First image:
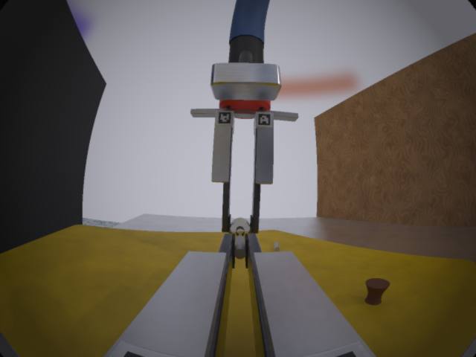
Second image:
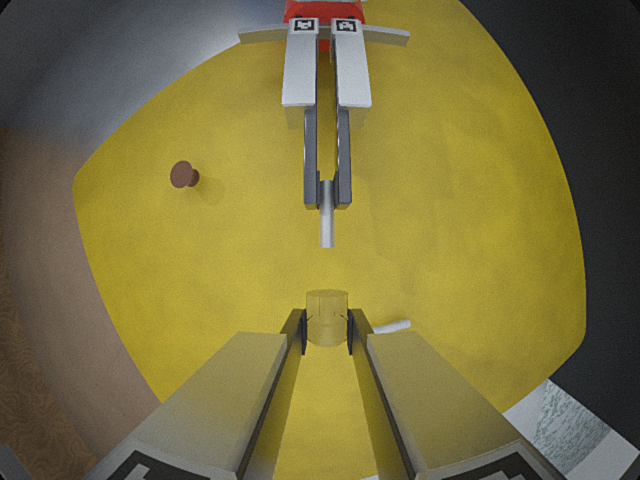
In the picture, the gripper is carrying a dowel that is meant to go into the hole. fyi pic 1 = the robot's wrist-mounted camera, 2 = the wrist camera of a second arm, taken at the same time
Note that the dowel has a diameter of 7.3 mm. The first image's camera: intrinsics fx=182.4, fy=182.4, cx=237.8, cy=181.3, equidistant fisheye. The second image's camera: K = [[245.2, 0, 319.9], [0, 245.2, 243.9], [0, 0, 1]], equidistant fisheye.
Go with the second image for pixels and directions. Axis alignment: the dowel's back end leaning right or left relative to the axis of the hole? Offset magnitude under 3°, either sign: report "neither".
neither
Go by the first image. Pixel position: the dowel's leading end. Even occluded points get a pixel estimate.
(240, 239)
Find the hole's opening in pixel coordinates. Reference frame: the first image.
(240, 233)
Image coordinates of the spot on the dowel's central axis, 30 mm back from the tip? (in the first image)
(240, 252)
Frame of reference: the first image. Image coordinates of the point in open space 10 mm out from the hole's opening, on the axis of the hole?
(240, 235)
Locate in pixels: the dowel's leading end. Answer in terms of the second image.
(327, 247)
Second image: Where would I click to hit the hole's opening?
(327, 292)
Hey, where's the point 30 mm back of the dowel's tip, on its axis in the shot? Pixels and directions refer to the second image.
(326, 187)
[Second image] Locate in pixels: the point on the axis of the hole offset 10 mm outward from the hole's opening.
(327, 273)
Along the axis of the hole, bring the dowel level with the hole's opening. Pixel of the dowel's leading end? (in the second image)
(327, 293)
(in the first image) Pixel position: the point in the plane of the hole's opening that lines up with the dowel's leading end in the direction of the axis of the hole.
(240, 232)
